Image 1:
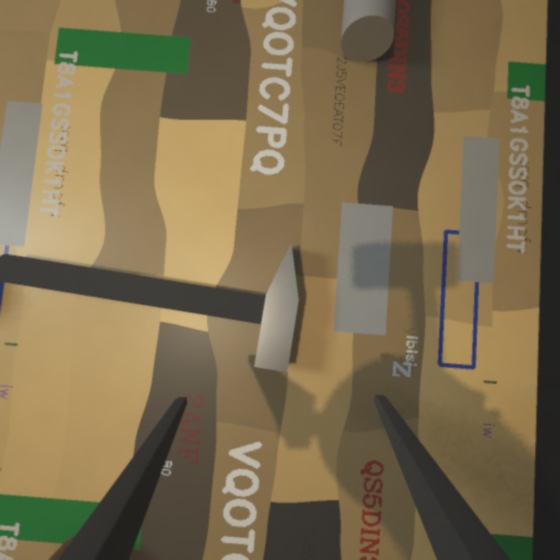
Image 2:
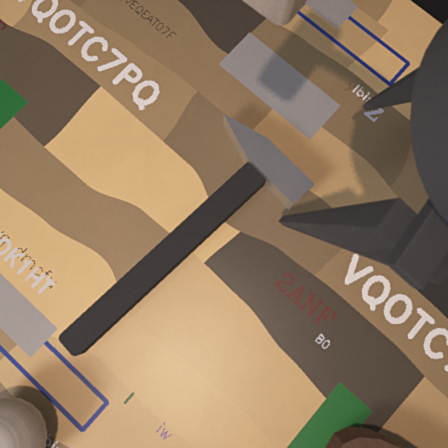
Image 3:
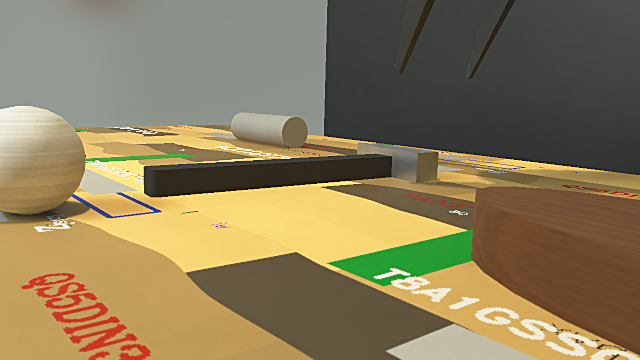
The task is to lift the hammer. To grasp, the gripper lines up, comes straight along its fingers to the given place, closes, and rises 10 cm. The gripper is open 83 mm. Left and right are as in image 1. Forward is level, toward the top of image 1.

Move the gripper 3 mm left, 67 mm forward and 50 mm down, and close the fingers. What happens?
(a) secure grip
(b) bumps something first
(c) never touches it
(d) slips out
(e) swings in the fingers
c

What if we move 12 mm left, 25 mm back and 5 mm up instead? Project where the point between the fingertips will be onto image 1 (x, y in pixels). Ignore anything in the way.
(251, 464)

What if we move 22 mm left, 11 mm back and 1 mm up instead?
(231, 424)
